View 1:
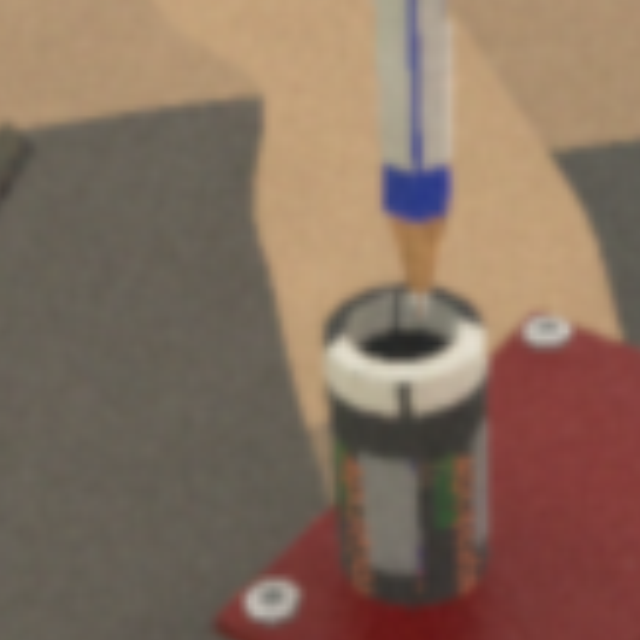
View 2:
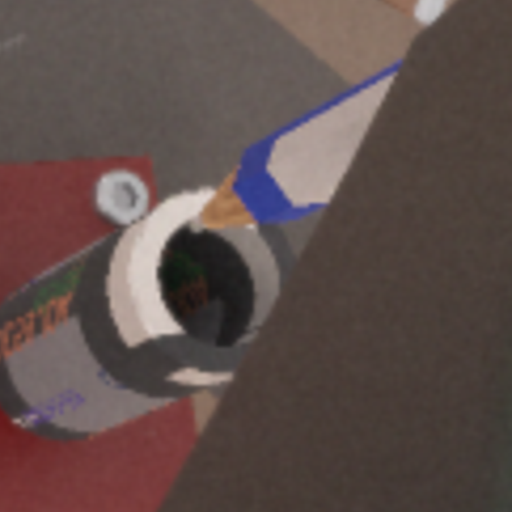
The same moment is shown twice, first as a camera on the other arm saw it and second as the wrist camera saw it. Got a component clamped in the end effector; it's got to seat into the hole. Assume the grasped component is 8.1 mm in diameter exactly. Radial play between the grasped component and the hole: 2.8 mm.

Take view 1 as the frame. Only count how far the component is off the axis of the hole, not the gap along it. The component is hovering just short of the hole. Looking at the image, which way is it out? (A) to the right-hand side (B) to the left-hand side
A
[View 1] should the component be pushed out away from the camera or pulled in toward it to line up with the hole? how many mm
pushed out away from the camera, 7 mm
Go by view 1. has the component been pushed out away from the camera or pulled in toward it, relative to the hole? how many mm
pulled in toward the camera, 7 mm
